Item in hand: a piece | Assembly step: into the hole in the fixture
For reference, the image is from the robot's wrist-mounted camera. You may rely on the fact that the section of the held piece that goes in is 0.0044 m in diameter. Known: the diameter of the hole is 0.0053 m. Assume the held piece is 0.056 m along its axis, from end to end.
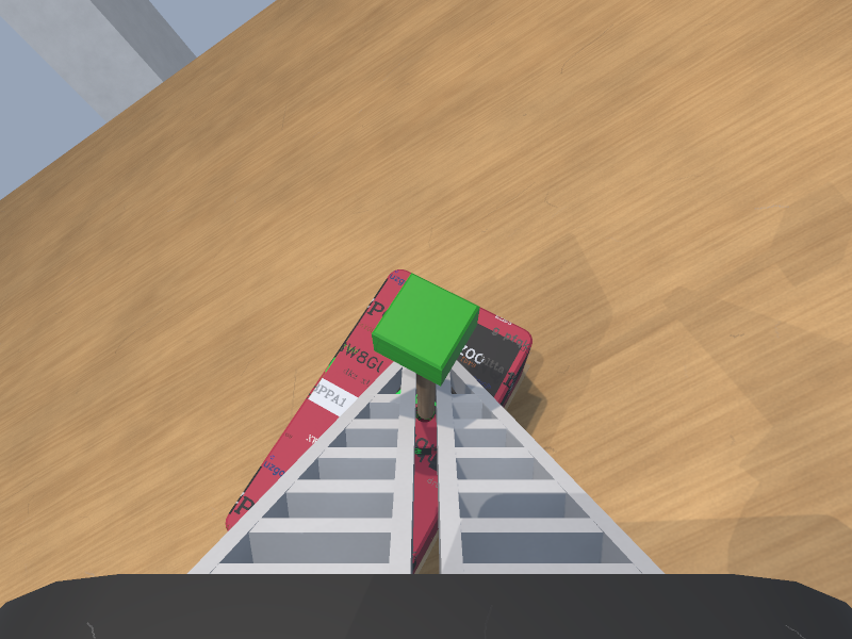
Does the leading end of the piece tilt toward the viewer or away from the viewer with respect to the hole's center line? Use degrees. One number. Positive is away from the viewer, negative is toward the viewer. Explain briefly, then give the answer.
If it were straight, the piece would be seen about 18° from end-on
It's seen about 18° from end-on
Its tail end leans 18 - 18 = 0°
=> 0

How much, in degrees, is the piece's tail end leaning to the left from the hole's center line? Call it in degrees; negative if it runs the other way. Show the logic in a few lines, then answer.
Leading end at (425, 411)
50 mm back along its center line: (426, 331)
If it were straight, that would be at (425, 332)
The difference has a component of 0.4 px to the right
At about 5.11 px/mm, that's 0.4 / 5.11 = 0.1 mm
Its tail end leans asin(0.1 / 50) = 0° that way
=> 0

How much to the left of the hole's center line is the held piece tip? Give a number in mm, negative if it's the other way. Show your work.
Leading end at (425, 411), hole at (424, 412)
Gap along the axis ≈ 1.2 mm
Pushed straight in, it lands at (425, 412)
Its miss has a component of 1.1 px to the right
Scale that way ≈ 3.81 px/mm
Offset = 1.1 / 3.81 = 0.3 mm
=> -0.3

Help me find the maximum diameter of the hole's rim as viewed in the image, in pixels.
20

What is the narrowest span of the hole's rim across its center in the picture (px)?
19

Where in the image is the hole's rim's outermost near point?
(424, 422)

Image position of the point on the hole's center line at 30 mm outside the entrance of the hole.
(424, 371)

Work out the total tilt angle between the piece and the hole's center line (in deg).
0
